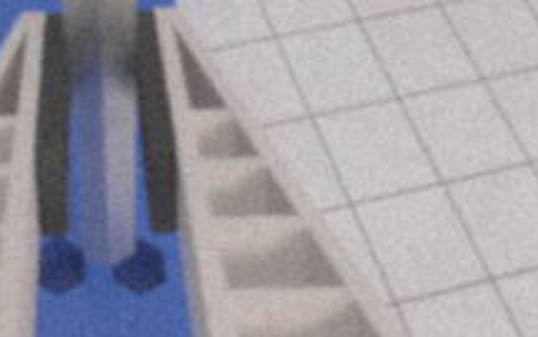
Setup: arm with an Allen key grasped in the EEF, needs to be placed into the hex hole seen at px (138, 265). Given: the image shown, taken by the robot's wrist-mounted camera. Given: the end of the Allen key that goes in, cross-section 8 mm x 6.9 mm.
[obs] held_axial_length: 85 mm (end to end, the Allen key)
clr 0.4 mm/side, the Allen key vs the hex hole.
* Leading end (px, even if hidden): [108, 240]
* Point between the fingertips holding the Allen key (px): [100, 45]
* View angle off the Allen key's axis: 23°
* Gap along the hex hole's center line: 6.5 mm
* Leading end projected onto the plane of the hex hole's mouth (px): [105, 258]
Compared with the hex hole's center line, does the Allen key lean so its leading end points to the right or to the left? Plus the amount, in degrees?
5° right
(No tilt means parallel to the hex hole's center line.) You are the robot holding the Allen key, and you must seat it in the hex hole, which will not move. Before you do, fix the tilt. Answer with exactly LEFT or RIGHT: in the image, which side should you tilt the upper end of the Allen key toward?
RIGHT
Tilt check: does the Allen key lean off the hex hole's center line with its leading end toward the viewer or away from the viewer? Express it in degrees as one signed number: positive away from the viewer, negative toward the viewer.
2
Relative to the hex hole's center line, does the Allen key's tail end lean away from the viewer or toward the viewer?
Toward
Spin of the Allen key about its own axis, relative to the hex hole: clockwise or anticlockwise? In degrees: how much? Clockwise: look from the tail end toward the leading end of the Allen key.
1° clockwise
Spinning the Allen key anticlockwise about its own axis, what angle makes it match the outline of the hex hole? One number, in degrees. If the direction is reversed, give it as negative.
1
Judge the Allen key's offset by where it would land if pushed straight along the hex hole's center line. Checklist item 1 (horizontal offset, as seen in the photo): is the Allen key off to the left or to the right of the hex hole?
Left
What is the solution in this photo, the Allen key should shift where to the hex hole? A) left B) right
B
